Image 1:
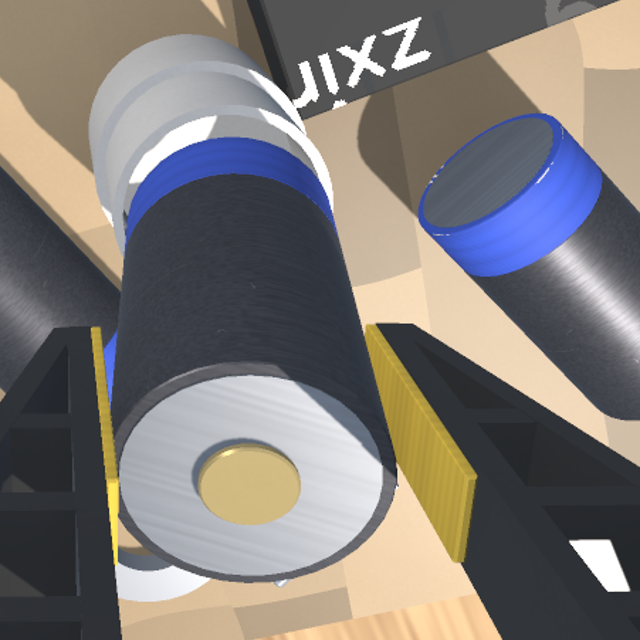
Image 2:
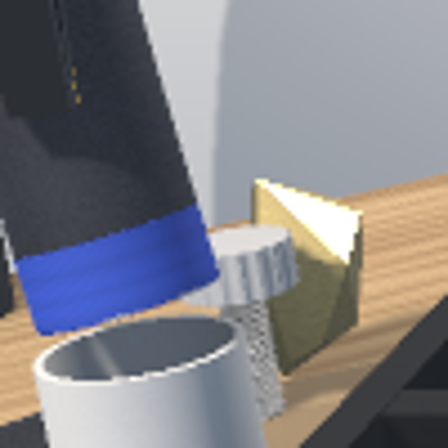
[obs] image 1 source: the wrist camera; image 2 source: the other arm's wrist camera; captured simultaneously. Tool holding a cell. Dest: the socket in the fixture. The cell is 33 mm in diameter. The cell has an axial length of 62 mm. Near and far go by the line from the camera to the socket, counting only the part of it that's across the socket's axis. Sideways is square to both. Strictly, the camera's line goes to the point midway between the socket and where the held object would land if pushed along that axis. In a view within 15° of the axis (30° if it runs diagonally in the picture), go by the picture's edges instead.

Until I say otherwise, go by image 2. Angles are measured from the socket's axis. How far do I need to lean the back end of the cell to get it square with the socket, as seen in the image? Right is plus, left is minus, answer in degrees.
7°
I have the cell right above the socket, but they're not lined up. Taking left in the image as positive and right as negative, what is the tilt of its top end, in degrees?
7°
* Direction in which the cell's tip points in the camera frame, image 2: [0.27, 0.96, 0.09]
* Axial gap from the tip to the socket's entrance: 7.4 mm
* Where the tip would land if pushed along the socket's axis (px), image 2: [137, 347]
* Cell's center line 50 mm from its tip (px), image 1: [243, 421]
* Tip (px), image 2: [129, 305]
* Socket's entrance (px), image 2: [138, 347]
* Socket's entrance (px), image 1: [222, 212]
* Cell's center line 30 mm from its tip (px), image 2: [76, 135]
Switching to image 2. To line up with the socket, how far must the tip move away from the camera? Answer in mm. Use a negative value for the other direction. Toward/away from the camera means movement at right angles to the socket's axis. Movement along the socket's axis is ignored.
-0.2
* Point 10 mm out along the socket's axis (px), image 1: [232, 232]
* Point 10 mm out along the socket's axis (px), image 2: [128, 291]
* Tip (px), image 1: [228, 229]
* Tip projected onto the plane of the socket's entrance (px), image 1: [221, 214]
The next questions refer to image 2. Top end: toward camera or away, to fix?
toward
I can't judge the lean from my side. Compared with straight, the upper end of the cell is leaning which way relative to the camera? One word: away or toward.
away
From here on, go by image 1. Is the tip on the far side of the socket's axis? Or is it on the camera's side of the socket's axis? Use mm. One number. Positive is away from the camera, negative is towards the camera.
0.2
